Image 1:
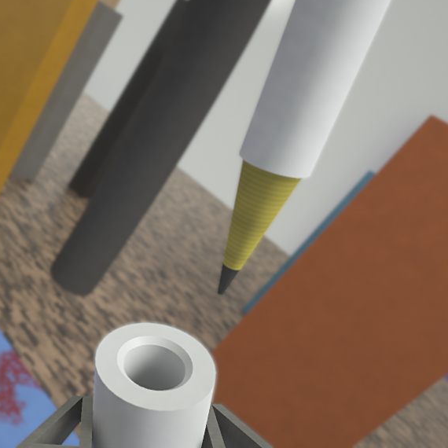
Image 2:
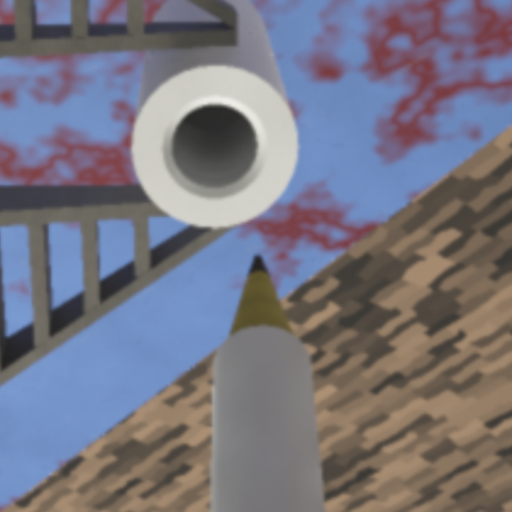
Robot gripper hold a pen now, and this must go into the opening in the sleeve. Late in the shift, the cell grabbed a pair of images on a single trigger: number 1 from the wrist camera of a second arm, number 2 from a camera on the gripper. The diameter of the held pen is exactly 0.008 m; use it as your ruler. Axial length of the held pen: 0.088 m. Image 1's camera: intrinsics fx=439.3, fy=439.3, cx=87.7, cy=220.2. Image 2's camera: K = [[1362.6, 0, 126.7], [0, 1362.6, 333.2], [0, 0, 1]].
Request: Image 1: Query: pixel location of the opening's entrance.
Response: (154, 361)

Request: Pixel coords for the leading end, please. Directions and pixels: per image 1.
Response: (220, 293)

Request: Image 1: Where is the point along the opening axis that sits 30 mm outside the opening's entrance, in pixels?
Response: (181, 145)

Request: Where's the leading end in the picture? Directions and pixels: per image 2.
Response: (257, 258)

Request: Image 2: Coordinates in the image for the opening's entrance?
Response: (214, 148)

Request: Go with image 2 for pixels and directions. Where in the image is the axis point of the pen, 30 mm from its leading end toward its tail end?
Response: (265, 450)

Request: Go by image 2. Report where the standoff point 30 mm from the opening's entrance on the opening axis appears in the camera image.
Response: (222, 248)

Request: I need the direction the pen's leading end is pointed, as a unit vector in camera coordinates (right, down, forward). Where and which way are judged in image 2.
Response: [0.06, -0.52, 0.85]

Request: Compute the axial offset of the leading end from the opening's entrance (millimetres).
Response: 9.0 mm

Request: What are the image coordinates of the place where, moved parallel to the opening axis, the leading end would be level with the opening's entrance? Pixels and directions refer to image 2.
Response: (253, 228)

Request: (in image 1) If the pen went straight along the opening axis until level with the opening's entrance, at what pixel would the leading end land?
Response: (210, 345)

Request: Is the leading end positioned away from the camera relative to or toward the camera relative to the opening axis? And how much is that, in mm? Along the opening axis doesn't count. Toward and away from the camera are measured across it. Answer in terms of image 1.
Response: Away, 5.7 mm

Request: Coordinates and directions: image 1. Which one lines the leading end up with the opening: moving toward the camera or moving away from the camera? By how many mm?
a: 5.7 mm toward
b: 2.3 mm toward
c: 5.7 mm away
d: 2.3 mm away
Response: a

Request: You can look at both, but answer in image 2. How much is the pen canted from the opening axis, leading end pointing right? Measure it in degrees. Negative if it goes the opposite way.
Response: 2.6

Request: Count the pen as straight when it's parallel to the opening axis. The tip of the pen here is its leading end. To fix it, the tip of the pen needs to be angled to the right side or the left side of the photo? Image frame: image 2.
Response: It needs to be angled to the left side.
